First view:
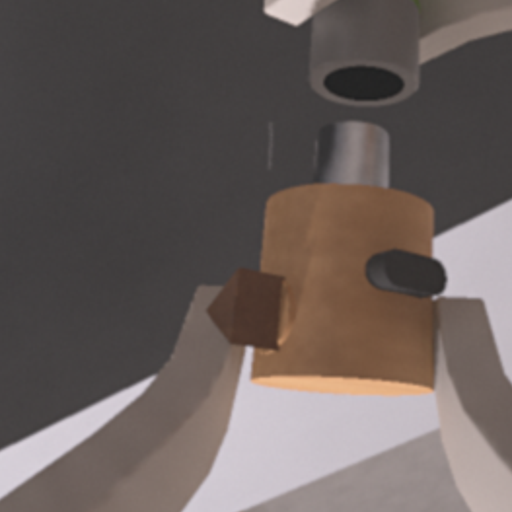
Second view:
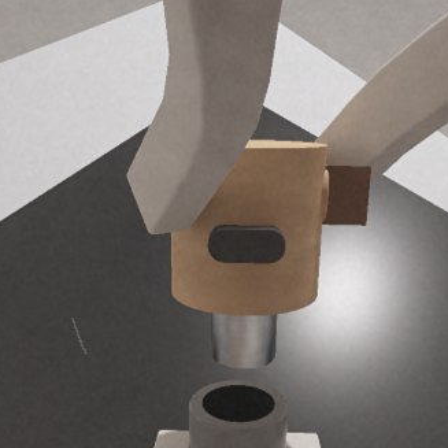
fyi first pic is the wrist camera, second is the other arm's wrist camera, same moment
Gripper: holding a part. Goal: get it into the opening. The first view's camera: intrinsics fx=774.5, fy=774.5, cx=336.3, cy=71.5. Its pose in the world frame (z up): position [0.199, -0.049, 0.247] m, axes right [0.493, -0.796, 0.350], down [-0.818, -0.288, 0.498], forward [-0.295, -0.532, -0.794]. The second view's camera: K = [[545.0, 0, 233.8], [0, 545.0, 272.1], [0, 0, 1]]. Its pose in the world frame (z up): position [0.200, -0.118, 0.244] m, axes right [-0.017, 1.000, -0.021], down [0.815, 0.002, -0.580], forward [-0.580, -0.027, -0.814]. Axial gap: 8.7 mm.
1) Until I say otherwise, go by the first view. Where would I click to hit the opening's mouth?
[363, 84]
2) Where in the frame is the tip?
[353, 135]
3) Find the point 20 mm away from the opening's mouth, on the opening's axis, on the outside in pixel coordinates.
[360, 202]
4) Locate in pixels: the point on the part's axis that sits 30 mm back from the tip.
[344, 331]
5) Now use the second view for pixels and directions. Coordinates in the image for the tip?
[243, 355]
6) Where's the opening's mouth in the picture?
[238, 402]
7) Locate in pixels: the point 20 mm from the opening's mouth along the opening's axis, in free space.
[240, 298]
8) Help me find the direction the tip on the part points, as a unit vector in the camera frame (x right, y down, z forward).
[-0.02, 0.96, 0.28]
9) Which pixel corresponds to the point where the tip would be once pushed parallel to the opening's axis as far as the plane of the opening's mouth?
[242, 398]
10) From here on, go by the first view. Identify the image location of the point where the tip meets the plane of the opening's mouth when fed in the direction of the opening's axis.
[354, 86]
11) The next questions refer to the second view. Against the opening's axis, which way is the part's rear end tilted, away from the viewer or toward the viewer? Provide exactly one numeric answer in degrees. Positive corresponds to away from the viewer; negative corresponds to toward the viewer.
0
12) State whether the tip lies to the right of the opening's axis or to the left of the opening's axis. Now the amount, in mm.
right, 1 mm
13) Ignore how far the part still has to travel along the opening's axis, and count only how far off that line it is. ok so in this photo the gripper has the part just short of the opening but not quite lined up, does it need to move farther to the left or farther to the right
farther to the left
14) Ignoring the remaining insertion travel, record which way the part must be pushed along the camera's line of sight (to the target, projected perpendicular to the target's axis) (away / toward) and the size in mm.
Toward, 1 mm
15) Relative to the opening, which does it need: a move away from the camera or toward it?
toward
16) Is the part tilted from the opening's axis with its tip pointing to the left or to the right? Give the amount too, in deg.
0°
